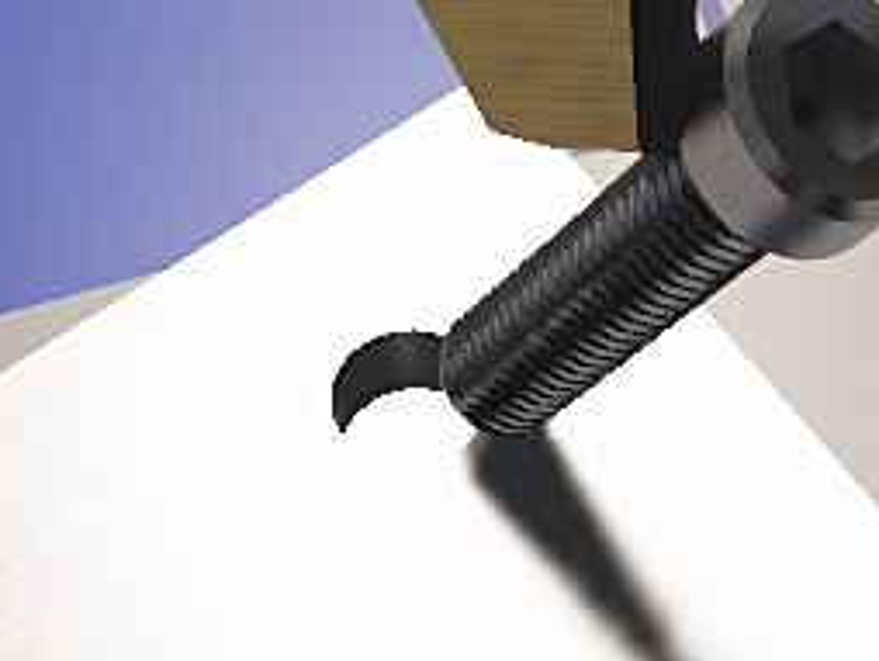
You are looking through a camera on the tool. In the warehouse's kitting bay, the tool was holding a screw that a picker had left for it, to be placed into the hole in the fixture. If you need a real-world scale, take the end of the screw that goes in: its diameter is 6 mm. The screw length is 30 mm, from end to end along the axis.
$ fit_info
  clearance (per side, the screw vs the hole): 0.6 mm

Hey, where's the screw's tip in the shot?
(496, 376)

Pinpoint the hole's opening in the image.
(408, 397)

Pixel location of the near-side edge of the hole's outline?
(415, 465)

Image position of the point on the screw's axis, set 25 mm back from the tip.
(778, 144)

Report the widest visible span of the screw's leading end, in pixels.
134 px

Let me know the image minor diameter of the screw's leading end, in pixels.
109 px

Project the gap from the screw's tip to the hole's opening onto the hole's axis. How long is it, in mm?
2.7 mm

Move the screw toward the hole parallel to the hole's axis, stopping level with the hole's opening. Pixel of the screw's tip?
(499, 410)

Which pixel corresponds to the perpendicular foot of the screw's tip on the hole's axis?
(403, 362)

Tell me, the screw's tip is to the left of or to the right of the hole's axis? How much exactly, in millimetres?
Right, 4.0 mm

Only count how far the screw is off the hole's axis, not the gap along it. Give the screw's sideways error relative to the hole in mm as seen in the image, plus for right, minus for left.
+4.0 mm

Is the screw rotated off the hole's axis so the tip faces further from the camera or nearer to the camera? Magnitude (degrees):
Further, 15 degrees

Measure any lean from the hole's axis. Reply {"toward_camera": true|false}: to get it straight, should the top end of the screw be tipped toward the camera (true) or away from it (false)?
{"toward_camera": false}

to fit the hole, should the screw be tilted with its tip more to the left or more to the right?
right

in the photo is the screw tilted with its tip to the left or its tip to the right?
left

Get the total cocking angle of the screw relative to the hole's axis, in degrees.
30 degrees
